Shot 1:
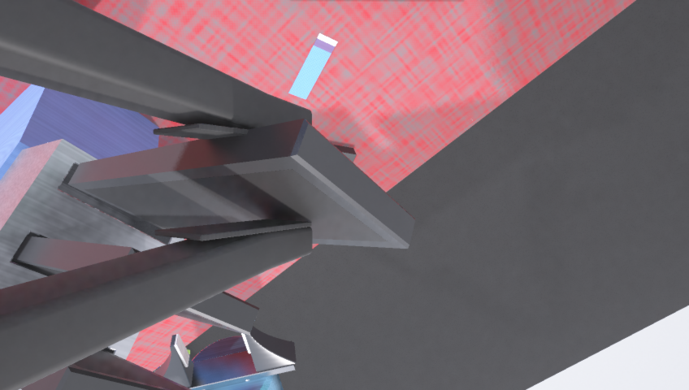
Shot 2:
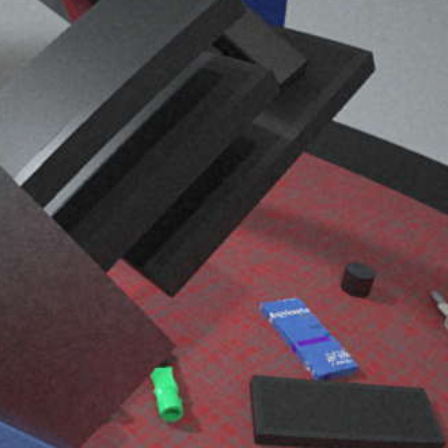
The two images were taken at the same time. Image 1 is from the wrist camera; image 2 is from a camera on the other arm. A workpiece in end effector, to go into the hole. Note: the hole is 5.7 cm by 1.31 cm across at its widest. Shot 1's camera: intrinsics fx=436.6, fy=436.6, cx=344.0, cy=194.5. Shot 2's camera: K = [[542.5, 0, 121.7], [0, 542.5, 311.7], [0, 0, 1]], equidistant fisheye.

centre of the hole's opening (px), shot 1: (125, 207)
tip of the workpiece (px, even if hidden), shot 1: (131, 202)
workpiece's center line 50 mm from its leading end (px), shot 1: (192, 200)
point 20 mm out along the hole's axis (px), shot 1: (146, 207)
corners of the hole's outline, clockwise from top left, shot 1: (74, 163), (179, 222), (167, 244), (58, 188)
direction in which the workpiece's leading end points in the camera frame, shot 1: [-0.77, 0.03, 0.63]
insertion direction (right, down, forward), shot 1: [-0.78, 0.02, 0.62]
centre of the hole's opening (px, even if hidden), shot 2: (105, 280)
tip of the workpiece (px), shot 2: (121, 258)
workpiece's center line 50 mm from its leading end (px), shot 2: (206, 166)
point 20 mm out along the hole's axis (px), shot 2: (141, 242)
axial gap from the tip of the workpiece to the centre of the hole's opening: 0.0107 m
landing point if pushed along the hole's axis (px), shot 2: (102, 278)
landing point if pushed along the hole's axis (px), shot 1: (121, 202)

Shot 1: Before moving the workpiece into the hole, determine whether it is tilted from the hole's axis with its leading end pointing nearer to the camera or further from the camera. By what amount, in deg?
further, 1 degree

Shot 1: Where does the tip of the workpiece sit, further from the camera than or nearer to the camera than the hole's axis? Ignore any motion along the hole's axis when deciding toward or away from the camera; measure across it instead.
nearer

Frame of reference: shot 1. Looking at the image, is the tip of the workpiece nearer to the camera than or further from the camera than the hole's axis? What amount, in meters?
nearer, 0.0018 m

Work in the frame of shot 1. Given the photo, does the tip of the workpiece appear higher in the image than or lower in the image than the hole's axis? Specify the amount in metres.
higher, 0.0021 m

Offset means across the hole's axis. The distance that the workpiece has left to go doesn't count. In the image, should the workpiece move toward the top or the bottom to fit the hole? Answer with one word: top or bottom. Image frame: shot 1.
bottom

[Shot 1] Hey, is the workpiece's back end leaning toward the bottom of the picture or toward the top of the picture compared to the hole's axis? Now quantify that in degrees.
0 degrees

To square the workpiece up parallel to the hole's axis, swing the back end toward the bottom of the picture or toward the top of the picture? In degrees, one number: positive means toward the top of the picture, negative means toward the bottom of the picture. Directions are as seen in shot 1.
0

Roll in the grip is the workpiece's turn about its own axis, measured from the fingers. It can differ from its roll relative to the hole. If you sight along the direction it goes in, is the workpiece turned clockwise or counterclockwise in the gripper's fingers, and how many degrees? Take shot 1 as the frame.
Clockwise, 29 degrees

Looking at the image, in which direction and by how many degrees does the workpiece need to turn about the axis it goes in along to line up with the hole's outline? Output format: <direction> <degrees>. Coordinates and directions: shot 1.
clockwise 2

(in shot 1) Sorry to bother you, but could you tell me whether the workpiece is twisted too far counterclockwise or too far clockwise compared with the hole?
Counterclockwise

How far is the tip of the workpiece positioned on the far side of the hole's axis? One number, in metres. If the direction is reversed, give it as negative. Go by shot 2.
0.0025

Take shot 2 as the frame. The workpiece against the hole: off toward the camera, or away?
away
